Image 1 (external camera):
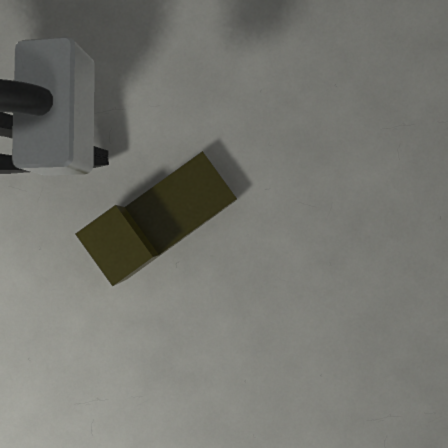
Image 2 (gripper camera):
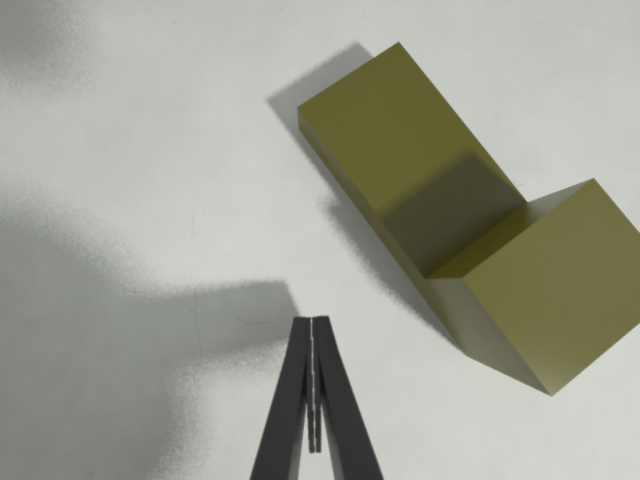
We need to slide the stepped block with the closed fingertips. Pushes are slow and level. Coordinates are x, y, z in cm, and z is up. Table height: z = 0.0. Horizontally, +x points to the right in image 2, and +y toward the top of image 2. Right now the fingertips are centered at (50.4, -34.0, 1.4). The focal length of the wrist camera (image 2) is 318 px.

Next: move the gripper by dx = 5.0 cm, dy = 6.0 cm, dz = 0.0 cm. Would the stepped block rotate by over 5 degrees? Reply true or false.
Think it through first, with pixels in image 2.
The push goes from (311, 336) to (445, 170).
In image 2, it goes mostly up.
The center of mass is at (462, 223).
The push's line passes left of the center of mass.
Pushing up, left of the center of mass, turns it clockwise.
Answer: true

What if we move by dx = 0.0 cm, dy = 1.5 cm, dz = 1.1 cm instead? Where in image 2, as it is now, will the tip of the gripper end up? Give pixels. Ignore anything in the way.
(313, 293)

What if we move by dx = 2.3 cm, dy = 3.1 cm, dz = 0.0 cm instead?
(377, 245)

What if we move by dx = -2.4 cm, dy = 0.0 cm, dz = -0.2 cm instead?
(243, 335)
